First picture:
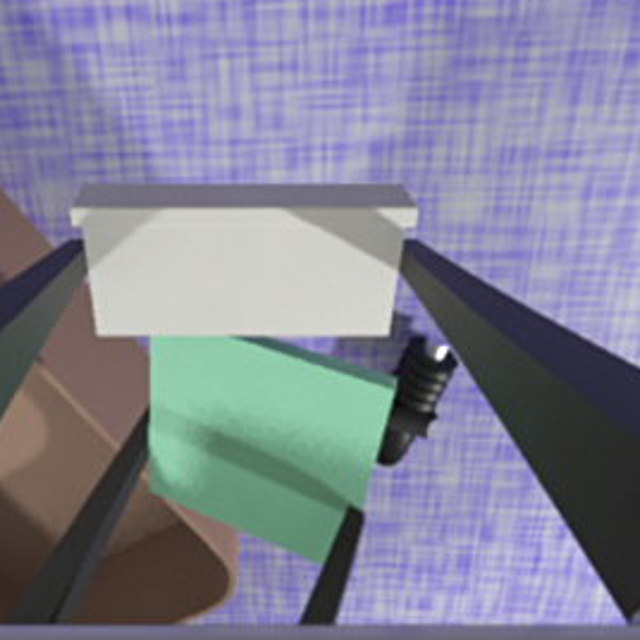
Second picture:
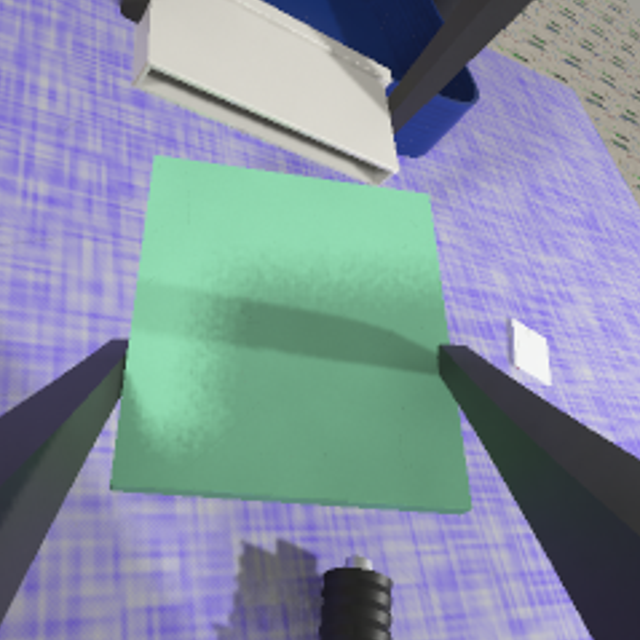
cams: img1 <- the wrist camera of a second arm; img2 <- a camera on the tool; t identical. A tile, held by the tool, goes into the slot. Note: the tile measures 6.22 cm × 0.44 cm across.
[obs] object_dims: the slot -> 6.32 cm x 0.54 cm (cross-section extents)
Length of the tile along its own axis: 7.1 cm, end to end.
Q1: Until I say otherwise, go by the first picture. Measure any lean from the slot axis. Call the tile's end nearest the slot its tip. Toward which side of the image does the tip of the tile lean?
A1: Right
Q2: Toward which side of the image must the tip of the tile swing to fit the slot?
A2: Left
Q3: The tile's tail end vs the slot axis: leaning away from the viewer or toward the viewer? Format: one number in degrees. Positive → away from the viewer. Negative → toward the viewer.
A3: 0
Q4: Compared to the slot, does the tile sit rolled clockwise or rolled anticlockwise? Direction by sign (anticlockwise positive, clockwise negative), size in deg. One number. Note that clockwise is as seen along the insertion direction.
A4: 22
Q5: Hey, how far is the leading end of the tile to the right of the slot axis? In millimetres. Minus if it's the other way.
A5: 6
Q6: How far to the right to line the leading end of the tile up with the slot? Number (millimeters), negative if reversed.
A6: -6
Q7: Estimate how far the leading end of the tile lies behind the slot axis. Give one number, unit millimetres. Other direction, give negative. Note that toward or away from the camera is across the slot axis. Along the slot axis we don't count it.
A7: 4
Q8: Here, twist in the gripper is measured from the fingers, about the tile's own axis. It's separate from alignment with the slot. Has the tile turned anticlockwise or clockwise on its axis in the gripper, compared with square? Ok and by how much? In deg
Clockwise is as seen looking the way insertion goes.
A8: 11 degrees clockwise
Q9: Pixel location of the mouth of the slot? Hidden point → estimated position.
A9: [242, 325]
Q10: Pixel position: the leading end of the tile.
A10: [267, 342]
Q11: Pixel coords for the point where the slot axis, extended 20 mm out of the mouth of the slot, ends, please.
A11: [241, 389]
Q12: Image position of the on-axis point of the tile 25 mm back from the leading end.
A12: [258, 415]
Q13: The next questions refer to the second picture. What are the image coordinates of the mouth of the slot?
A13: [277, 133]
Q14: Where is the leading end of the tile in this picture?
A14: [293, 181]
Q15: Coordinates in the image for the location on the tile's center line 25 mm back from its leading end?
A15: [294, 274]
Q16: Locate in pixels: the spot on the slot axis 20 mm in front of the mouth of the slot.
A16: [282, 207]
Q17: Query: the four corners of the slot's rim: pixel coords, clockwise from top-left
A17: [151, 67], [392, 173], [377, 185], [139, 85]
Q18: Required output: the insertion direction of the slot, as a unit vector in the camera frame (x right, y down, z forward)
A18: [-0.04, -0.89, 0.46]
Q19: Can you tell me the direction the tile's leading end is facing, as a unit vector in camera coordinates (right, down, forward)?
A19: [0.02, -0.87, 0.50]
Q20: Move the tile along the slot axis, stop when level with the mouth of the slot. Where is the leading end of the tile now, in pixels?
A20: [291, 152]
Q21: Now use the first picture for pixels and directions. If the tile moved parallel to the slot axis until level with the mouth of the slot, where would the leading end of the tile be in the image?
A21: [268, 315]
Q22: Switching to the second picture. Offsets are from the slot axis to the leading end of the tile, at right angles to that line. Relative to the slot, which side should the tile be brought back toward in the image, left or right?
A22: Left
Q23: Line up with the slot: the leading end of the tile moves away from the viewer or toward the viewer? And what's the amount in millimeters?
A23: 7 mm toward
